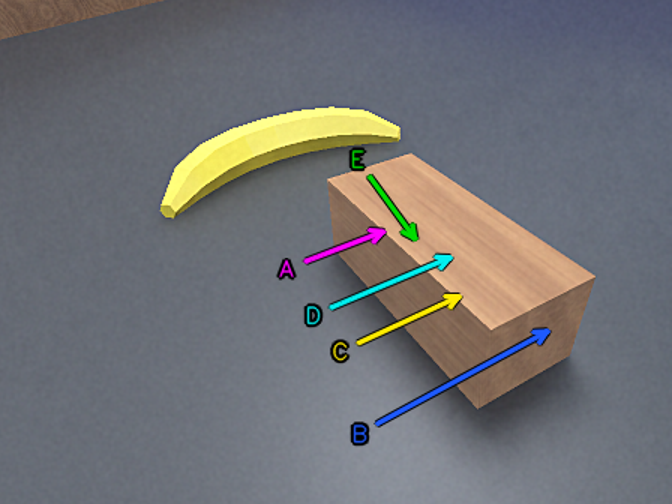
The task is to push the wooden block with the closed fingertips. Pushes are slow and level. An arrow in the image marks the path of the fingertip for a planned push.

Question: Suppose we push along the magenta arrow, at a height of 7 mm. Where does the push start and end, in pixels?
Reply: From (306, 261) to (383, 231)

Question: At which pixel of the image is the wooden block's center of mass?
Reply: (438, 260)

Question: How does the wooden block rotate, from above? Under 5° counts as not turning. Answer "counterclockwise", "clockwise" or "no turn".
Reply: clockwise
